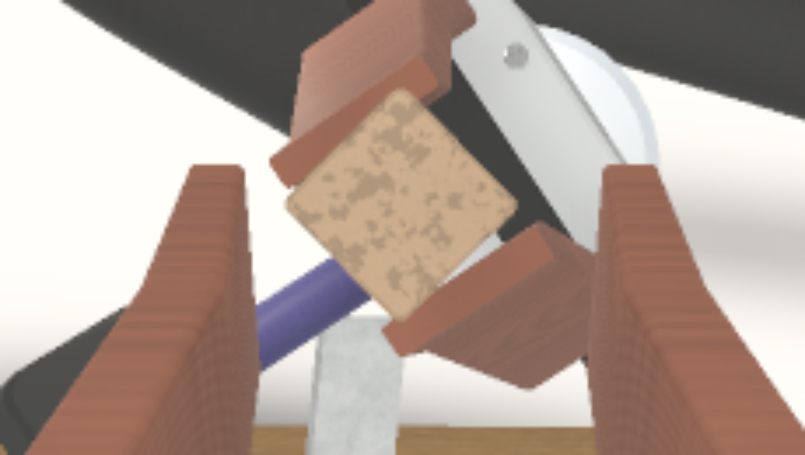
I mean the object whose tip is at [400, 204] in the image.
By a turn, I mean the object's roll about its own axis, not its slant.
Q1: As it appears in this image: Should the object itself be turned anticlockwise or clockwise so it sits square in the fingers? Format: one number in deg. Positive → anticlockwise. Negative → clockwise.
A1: -11.1
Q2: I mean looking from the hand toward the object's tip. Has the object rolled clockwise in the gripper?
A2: Yes
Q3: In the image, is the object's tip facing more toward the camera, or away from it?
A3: Toward
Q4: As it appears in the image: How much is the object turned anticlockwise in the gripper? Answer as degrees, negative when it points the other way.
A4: 11.1
